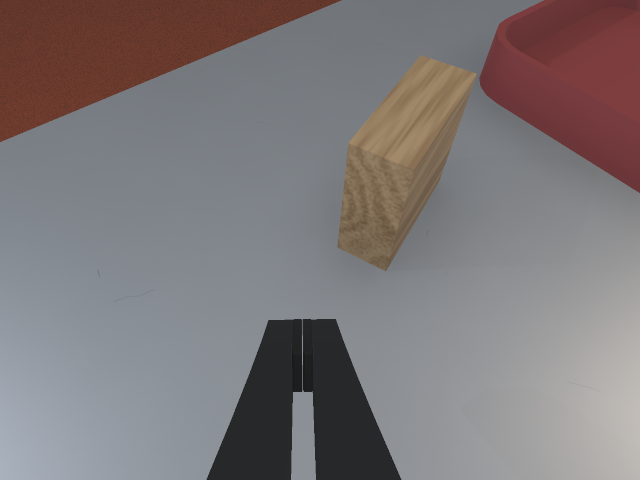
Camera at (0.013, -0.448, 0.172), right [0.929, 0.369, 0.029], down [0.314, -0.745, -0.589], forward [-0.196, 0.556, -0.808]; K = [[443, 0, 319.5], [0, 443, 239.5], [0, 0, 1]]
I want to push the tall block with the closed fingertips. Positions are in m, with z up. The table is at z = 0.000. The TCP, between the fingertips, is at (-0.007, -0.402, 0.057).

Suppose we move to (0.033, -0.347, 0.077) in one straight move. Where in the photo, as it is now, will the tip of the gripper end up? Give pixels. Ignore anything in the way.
(499, 193)

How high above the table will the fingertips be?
0.077 m

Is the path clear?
Yes

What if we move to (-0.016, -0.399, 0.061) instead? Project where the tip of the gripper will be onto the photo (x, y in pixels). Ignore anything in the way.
(275, 310)

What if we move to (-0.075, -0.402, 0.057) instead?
(96, 256)
